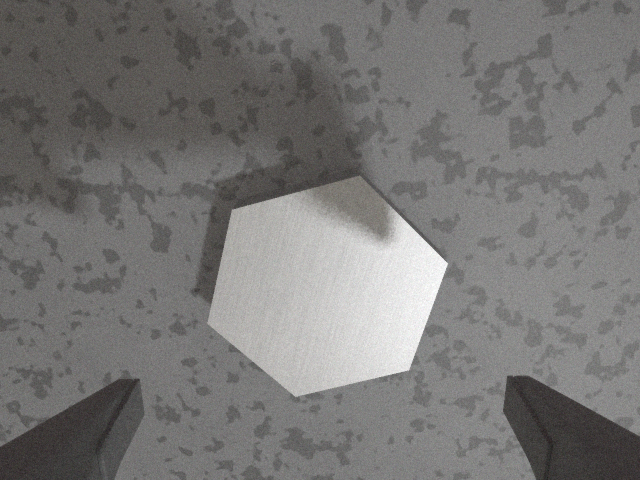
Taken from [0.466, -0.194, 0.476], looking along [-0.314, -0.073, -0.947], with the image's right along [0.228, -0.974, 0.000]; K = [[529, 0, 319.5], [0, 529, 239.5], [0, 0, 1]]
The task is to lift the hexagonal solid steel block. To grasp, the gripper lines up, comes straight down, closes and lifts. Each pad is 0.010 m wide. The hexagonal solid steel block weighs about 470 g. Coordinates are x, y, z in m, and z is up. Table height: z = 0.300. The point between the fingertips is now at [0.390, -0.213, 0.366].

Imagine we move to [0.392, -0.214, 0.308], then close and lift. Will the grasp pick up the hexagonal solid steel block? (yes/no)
yes

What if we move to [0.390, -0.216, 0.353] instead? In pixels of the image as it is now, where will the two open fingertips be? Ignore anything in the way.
[167, 369] and [498, 366]

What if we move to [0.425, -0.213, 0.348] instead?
[181, 241] and [528, 238]

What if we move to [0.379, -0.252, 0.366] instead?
[287, 460] and [632, 457]

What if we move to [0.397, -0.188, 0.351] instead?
[69, 323] and [406, 320]
